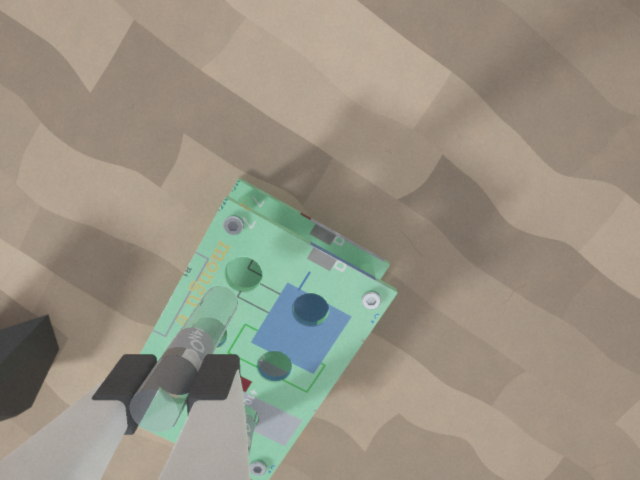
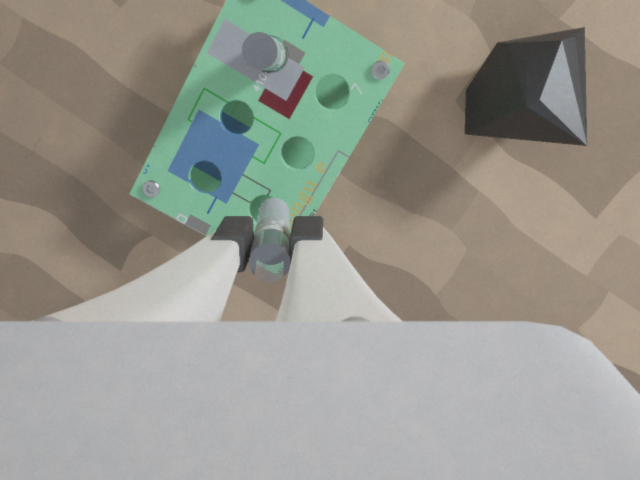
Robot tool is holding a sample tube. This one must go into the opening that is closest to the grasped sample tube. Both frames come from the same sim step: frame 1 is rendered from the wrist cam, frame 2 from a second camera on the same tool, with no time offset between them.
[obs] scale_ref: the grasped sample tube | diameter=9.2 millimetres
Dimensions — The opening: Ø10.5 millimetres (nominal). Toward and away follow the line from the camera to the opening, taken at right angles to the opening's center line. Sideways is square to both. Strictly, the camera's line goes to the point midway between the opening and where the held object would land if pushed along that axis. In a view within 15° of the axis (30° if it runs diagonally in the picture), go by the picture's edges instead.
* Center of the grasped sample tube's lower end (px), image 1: (221, 300)
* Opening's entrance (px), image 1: (243, 274)
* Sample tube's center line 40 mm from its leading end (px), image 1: (168, 387)
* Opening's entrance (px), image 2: (264, 211)
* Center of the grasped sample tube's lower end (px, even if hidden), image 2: (274, 211)
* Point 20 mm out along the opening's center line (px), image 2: (256, 227)
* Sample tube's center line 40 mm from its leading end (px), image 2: (270, 252)
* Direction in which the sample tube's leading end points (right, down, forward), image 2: [-0.08, -0.28, 0.96]
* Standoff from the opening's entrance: 11.6 mm
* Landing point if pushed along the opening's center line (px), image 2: (277, 203)
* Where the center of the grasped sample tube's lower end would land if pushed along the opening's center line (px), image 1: (229, 282)
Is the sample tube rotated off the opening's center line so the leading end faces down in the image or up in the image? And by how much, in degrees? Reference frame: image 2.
0°
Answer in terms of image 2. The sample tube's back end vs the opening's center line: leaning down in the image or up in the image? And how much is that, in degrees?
0°
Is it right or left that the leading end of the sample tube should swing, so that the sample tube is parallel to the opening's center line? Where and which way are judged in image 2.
Right
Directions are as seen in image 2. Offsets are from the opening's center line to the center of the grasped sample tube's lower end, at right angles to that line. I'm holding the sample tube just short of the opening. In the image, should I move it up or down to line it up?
down
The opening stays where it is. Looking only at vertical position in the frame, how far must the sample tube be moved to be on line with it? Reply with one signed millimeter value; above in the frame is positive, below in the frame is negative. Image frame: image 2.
-2.5 mm
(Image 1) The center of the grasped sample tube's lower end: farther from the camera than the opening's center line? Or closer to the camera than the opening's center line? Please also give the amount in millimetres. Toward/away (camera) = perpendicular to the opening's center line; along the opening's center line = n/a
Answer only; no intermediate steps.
Farther, 4.0 mm
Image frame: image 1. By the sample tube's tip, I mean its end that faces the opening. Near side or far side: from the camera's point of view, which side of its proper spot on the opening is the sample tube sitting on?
Far side
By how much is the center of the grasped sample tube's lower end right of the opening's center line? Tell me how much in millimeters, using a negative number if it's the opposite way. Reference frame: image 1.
-3.0
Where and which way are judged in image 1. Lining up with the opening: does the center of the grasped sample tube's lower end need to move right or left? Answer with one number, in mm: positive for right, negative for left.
3.0
